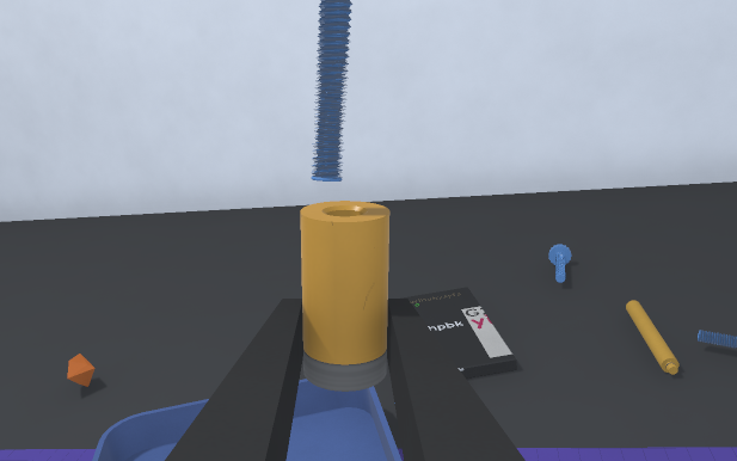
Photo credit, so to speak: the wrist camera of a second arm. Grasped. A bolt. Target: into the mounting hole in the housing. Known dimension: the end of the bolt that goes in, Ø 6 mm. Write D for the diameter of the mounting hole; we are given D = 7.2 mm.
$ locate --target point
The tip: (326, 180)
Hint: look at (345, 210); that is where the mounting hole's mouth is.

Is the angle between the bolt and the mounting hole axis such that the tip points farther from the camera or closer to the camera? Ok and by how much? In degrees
6° closer

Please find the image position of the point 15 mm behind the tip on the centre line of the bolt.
(330, 96)

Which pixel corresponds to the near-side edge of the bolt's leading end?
(326, 181)

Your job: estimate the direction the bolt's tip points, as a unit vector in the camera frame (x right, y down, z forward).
[-0.06, 0.98, 0.20]

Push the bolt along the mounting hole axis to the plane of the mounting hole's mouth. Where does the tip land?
(326, 210)
